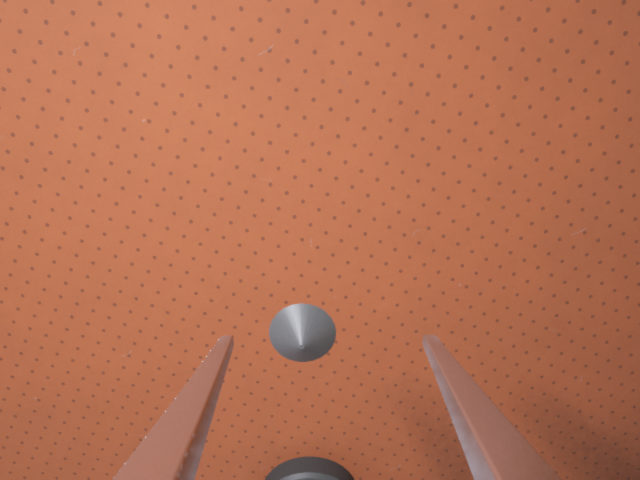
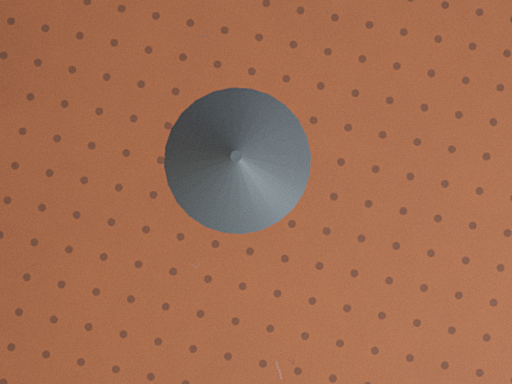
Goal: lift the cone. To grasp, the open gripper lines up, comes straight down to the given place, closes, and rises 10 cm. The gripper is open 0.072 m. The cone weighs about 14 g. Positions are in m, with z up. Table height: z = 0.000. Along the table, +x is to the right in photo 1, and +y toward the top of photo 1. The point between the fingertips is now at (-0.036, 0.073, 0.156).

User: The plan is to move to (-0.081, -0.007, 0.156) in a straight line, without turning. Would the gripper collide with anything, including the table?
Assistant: No
